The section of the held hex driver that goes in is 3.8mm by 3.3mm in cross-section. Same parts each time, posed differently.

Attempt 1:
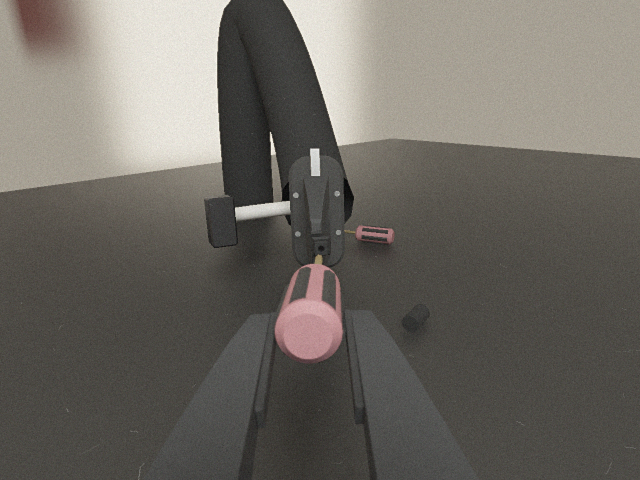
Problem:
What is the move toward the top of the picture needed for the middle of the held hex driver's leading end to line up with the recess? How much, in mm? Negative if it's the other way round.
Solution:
2.3
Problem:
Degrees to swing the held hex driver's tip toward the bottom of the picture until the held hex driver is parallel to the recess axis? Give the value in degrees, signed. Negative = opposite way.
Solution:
0
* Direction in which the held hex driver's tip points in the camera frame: [0.03, -0.20, 0.98]
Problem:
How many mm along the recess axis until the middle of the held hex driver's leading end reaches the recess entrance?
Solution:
Hard to tell from nearly end-on: probably 9 to 33 mm. A look from the side would settle it.

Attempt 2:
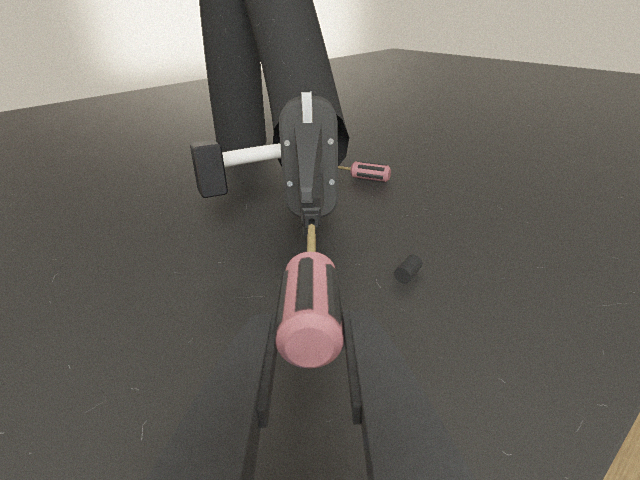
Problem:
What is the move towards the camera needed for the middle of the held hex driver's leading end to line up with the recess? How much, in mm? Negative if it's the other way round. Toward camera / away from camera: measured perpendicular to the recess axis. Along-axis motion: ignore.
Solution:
0.0
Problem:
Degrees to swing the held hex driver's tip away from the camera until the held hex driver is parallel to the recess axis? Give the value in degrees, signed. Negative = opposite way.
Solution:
0
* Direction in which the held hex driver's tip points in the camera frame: [-0.01, -0.40, 0.92]
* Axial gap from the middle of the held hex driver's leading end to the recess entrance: 8.2 mm

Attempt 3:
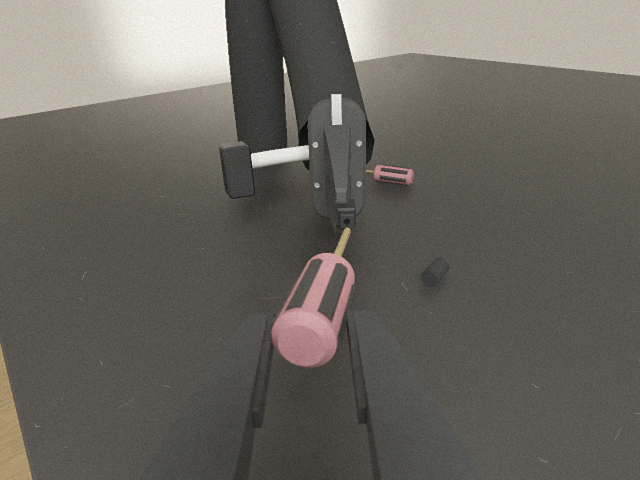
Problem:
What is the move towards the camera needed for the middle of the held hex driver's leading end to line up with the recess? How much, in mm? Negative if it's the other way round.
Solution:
1.1
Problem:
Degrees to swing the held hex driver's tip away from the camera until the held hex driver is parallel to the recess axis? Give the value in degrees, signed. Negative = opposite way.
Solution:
-2
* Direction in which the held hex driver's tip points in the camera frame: [0.20, -0.38, 0.90]
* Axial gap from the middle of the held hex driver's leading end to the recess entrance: 10.1 mm

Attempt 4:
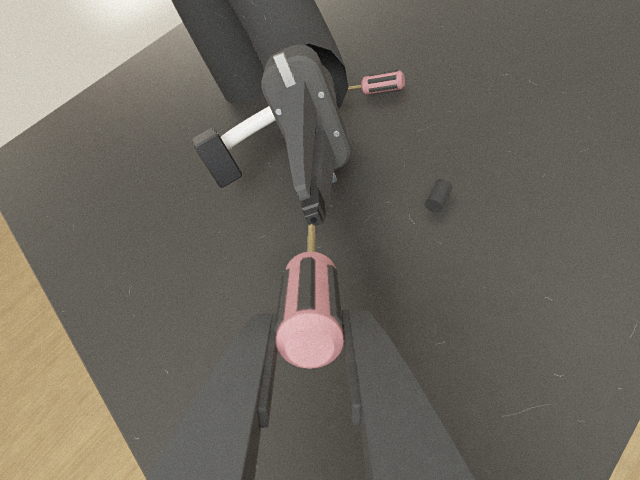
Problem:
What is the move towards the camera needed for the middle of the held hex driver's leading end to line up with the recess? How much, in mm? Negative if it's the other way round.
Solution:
-3.0
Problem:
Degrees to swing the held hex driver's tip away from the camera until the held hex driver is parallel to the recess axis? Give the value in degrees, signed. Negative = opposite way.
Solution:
-14
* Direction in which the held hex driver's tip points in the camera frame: [-0.01, -0.40, 0.92]
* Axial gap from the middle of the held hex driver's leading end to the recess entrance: 10.6 mm

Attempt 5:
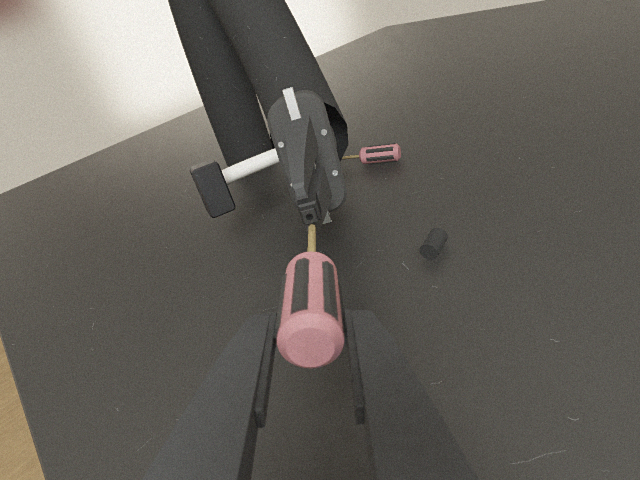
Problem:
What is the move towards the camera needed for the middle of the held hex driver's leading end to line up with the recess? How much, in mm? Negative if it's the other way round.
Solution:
5.6
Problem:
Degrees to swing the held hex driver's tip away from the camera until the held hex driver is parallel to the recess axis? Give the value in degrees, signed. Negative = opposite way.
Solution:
0
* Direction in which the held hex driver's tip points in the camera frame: [-0.01, -0.40, 0.92]
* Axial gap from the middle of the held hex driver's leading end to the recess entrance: 0.2 mm

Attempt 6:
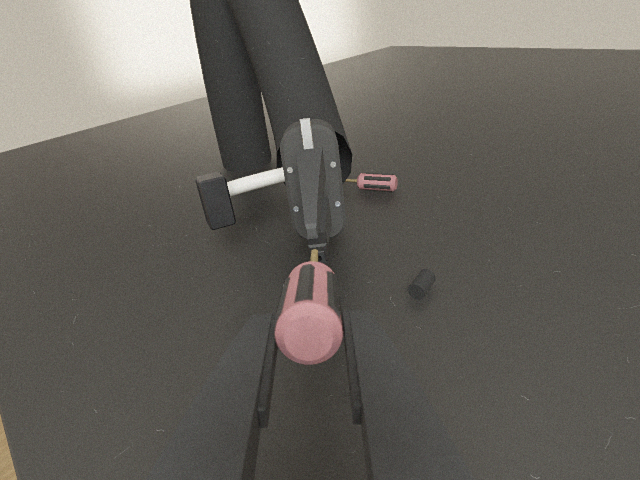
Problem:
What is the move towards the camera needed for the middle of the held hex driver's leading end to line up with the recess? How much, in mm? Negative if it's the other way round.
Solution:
-4.8
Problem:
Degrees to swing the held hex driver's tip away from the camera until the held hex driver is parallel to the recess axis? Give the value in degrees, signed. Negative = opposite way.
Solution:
-10
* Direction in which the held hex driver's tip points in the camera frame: [0.01, -0.24, 0.97]
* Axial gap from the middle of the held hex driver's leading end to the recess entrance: 2.0 mm
